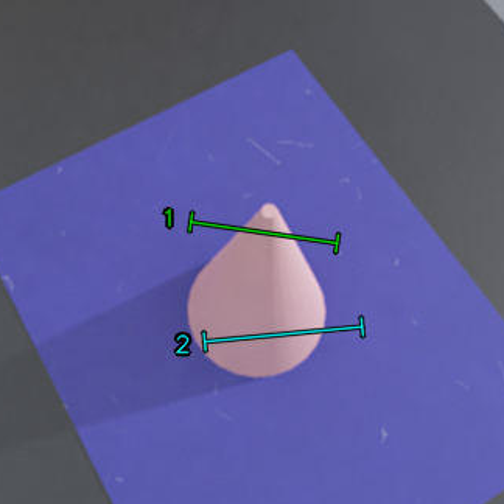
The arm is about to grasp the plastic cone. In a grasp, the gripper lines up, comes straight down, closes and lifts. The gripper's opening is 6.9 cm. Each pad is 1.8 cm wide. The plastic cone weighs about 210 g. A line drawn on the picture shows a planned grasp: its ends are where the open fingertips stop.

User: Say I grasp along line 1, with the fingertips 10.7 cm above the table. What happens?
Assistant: It's held firmly, and lifts cleanly.
